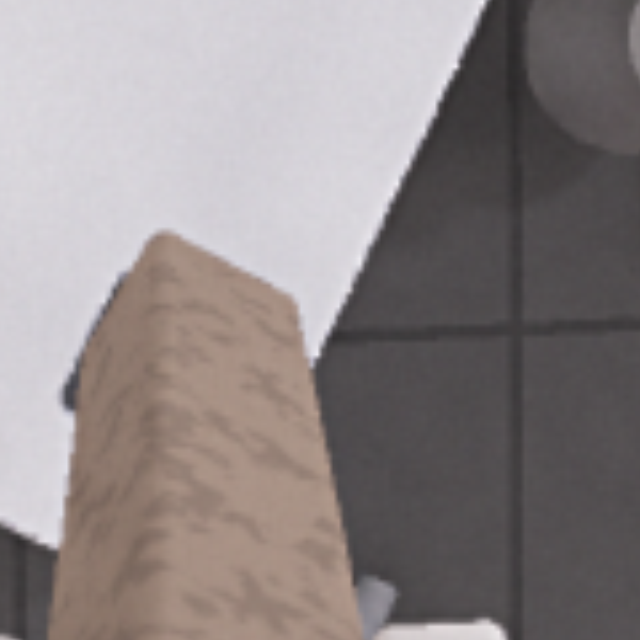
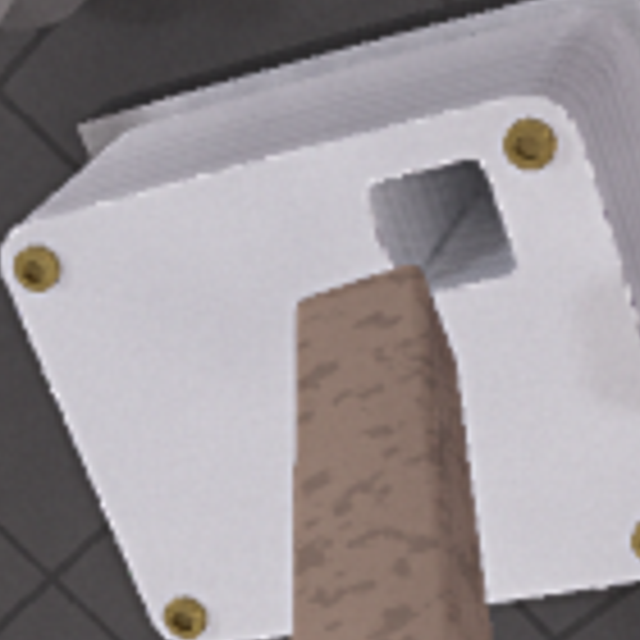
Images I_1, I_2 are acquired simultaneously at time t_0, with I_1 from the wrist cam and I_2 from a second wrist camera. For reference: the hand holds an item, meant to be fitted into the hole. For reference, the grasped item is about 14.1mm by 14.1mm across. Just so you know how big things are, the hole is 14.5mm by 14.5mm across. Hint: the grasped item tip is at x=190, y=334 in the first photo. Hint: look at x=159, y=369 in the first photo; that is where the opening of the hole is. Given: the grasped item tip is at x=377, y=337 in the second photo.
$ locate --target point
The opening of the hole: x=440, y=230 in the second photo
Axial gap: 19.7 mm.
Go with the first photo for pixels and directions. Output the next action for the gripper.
Swing the item's tail end 13 degrees right and 11 degrees up in the image, pivoting on its tip. Move the item 0.21 cm right and 0.49 cm down in the image. Then slide it straight in.
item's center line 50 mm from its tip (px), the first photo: x=196, y=539
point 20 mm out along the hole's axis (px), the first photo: x=214, y=391
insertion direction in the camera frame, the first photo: [-0.25, 0.17, 0.95]
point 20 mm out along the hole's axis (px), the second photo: x=393, y=297
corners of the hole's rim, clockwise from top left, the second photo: x=361, y=185, x=480, y=157, x=519, y=274, x=402, y=300
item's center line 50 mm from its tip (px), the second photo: x=392, y=592
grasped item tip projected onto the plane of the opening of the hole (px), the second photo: x=424, y=268
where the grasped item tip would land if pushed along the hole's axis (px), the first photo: x=137, y=317
